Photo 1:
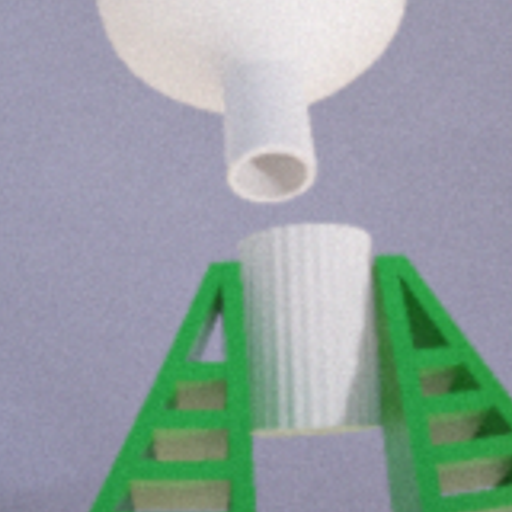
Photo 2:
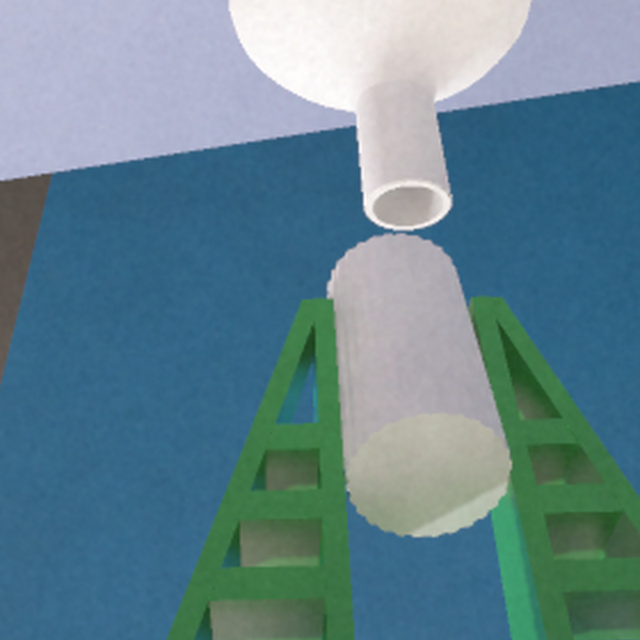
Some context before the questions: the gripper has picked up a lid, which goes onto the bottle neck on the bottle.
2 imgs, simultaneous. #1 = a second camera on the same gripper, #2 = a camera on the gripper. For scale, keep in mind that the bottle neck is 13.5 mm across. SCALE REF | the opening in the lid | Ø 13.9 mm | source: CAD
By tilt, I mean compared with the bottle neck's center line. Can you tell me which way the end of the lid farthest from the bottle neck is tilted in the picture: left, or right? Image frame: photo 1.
Left
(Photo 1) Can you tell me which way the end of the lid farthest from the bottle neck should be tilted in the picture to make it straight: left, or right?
Right
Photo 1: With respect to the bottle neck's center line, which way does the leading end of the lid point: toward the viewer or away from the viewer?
Toward
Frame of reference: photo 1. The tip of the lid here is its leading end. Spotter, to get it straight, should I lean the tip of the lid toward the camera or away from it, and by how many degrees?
Away from the camera, 19°
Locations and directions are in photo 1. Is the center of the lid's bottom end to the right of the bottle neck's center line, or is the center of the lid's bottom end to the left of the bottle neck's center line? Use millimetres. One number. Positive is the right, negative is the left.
4
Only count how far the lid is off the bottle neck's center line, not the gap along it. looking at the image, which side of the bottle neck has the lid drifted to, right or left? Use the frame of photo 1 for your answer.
right
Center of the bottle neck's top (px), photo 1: (271, 176)
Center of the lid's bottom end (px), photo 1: (304, 242)
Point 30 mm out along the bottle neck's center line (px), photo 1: (288, 347)
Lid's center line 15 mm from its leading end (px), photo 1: (308, 344)
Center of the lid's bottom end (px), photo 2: (393, 287)
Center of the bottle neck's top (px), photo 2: (408, 206)
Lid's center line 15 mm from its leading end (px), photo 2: (410, 379)
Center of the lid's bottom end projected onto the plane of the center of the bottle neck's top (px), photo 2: (384, 206)
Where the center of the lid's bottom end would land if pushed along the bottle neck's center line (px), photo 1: (296, 176)
